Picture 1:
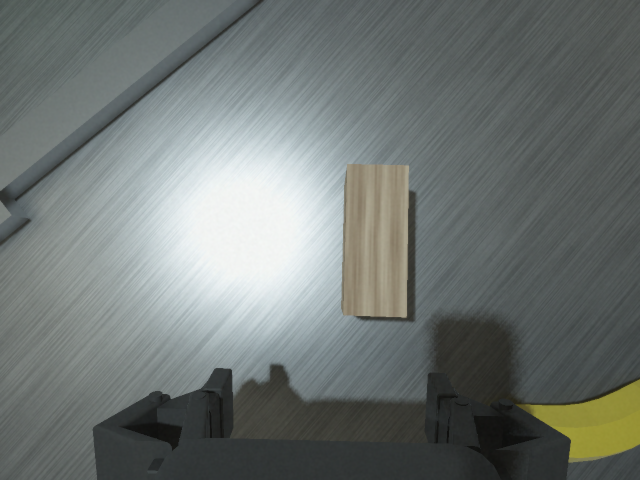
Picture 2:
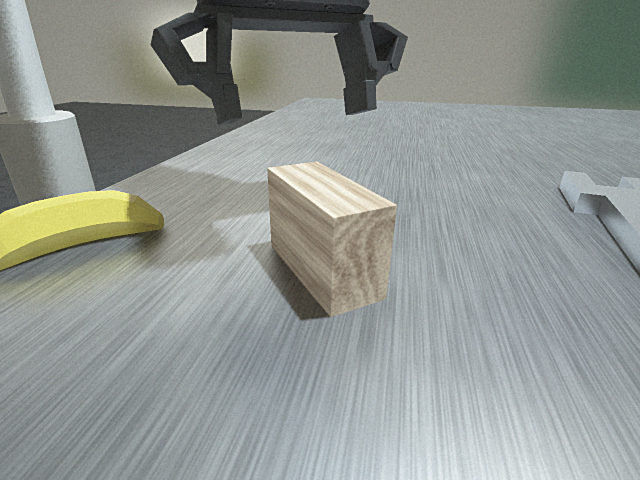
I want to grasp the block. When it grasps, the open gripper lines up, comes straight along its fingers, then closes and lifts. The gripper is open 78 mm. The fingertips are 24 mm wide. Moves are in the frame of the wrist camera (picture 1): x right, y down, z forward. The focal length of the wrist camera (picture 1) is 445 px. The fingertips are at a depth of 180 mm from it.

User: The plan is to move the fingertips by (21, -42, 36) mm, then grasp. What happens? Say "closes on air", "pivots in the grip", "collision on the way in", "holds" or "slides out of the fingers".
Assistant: holds
